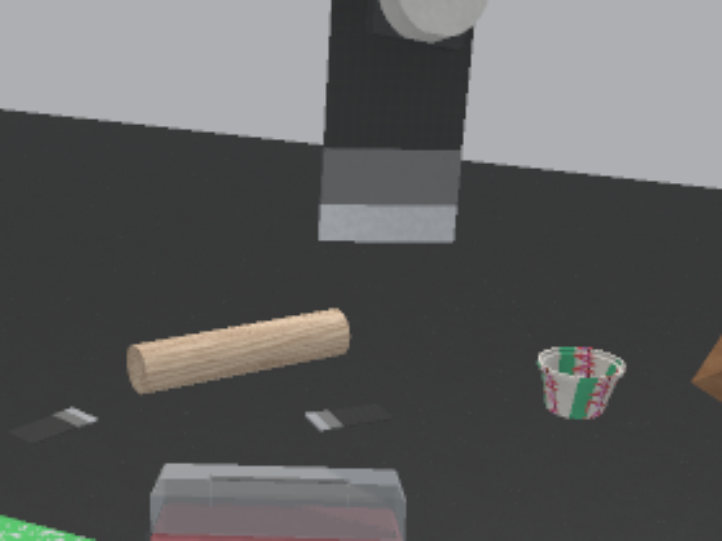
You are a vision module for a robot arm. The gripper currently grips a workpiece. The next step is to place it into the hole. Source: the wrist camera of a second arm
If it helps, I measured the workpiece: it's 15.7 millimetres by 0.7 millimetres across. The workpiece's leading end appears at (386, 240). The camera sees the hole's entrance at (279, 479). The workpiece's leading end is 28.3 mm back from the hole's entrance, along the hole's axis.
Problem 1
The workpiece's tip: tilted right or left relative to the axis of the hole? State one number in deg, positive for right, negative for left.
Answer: -1
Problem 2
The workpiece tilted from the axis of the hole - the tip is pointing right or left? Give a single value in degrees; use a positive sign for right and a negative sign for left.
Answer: -1
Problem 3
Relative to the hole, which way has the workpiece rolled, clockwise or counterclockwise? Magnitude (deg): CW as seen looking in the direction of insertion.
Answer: 12° counterclockwise
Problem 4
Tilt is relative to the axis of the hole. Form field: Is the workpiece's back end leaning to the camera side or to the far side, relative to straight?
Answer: The back end leans 7° to the camera side.
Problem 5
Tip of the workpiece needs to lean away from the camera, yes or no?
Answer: No
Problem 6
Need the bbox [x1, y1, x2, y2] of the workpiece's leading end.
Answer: [317, 240, 453, 241]
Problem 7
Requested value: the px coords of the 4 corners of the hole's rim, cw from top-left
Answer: (210, 476), (348, 480), (348, 483), (209, 479)
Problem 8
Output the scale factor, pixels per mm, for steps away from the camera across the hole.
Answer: 2.1
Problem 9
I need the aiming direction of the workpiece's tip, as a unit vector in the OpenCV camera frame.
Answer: [-0.03, 0.92, 0.40]
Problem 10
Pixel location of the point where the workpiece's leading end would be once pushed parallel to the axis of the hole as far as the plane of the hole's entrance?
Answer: (373, 482)
